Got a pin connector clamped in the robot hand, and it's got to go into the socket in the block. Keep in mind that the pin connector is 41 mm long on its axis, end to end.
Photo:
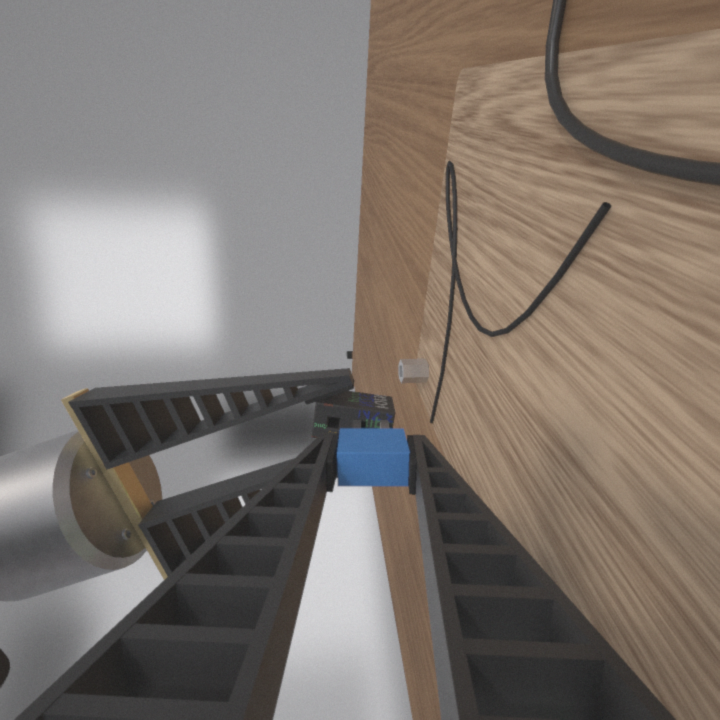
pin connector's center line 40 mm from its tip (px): [373, 468]
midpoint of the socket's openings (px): [346, 425]
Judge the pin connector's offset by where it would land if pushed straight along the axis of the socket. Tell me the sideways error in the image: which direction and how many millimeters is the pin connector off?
Right, 10.4 mm
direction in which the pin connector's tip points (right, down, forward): [-0.02, -0.24, 0.97]
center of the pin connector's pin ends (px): [370, 423]
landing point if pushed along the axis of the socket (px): [370, 422]
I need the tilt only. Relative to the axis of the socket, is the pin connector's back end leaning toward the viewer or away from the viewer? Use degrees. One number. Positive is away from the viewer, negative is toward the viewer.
-1
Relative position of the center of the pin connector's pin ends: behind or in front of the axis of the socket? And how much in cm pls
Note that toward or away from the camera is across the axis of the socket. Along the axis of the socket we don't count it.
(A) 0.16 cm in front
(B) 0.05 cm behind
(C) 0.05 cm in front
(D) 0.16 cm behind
A
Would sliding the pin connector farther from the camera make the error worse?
No
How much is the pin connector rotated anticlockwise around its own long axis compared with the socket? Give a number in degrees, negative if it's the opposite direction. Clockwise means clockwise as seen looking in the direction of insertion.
8
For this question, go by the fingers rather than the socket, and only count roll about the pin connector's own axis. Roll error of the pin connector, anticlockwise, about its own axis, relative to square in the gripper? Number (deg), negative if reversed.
0
